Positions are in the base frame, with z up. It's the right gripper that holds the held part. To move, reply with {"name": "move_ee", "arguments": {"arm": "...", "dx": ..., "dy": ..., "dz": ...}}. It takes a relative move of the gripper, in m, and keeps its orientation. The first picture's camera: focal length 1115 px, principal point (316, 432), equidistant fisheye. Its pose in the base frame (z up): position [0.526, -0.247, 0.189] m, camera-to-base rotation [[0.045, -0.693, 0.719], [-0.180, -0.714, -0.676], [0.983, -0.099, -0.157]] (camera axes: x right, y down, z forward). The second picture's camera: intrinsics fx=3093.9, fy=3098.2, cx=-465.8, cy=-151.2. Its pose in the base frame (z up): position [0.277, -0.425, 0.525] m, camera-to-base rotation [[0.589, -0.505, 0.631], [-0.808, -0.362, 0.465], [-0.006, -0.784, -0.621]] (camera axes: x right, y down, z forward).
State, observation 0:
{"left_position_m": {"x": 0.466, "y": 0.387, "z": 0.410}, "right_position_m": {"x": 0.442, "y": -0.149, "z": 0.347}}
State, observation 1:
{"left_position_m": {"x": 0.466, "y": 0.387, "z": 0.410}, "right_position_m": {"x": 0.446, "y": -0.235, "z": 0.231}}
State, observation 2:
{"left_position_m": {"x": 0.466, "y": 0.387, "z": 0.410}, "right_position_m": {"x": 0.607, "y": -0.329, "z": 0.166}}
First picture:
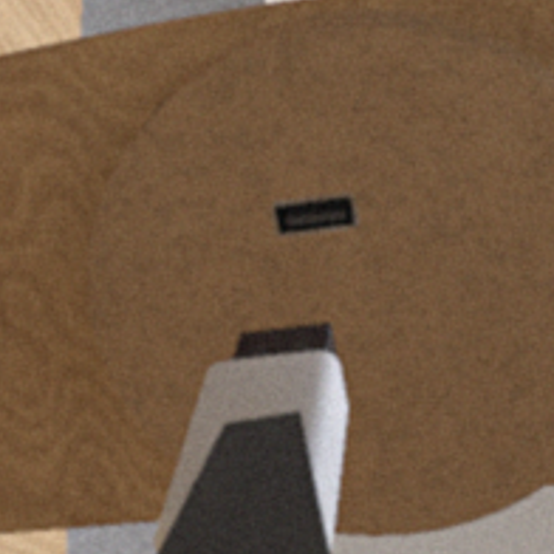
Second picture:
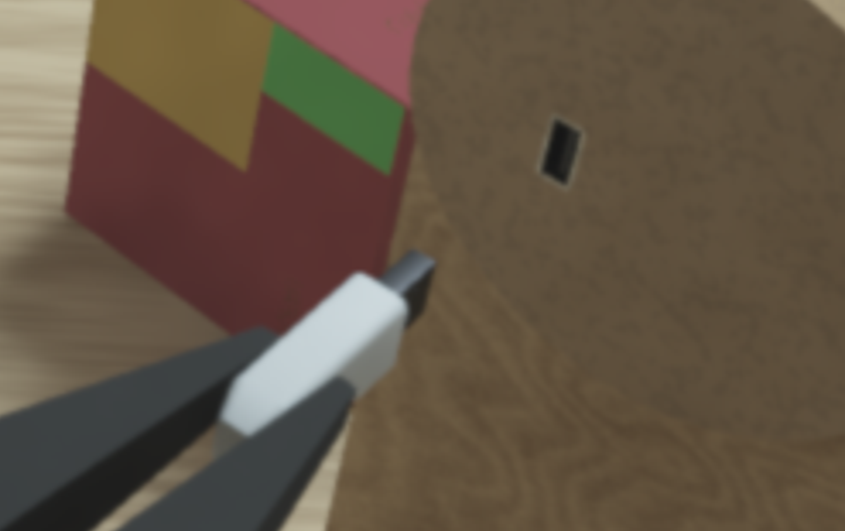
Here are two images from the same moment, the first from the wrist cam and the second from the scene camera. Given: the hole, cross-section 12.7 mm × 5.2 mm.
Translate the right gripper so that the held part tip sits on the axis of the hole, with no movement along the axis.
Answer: {"name": "move_ee", "arguments": {"arm": "right", "dx": 0.000, "dy": 0.000, "dz": 0.000}}
